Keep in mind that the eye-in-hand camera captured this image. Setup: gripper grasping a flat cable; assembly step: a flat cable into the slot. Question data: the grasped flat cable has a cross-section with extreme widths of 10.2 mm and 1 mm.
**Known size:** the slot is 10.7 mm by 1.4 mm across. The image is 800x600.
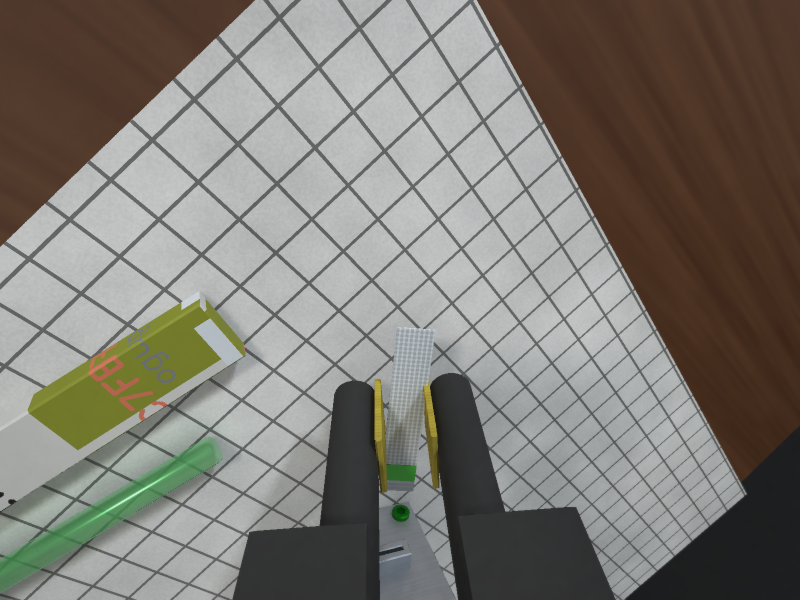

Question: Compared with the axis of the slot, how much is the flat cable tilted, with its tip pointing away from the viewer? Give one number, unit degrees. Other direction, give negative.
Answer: -2

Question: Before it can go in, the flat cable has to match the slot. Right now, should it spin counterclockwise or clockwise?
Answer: counterclockwise

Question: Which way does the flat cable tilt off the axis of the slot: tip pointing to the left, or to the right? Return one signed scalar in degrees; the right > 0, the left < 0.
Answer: 0

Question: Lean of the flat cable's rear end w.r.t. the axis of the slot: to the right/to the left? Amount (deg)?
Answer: 0 degrees

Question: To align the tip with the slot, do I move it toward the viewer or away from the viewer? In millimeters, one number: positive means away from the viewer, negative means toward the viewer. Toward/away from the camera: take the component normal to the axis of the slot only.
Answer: 1.5

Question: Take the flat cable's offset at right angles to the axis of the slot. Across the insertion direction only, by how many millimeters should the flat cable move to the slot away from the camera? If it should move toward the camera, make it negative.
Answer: +1.5 mm
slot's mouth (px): (388,551)
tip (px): (396,489)
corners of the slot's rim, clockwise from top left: (372,553), (402,545), (403,549), (373,556)
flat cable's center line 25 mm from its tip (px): (404,423)
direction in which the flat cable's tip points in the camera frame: [-0.09, 0.91, 0.40]
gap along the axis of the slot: 29.3 mm
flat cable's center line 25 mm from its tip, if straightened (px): (403,424)
